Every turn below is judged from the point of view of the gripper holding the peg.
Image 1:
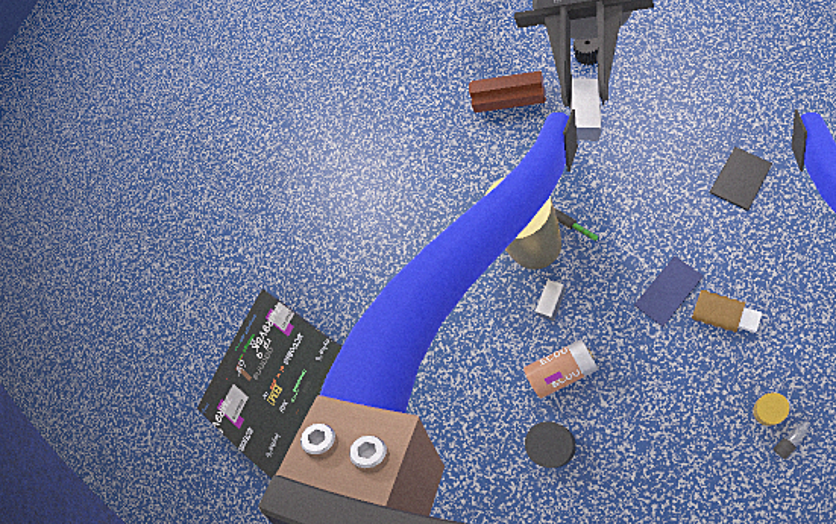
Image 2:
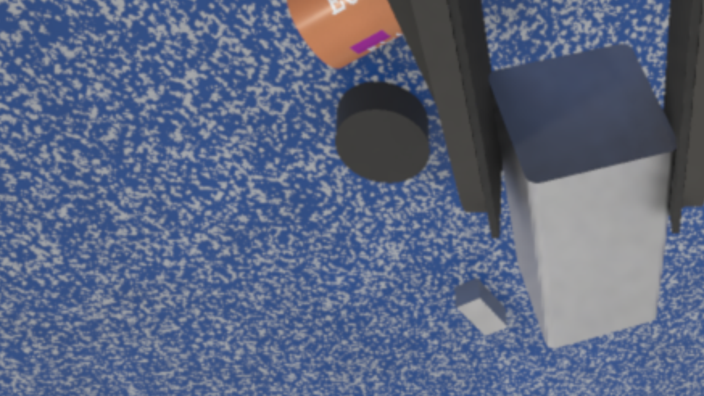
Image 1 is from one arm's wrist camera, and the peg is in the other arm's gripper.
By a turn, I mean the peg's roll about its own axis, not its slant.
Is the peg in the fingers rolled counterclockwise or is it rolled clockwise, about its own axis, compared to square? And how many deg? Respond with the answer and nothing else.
Counterclockwise, 16 degrees
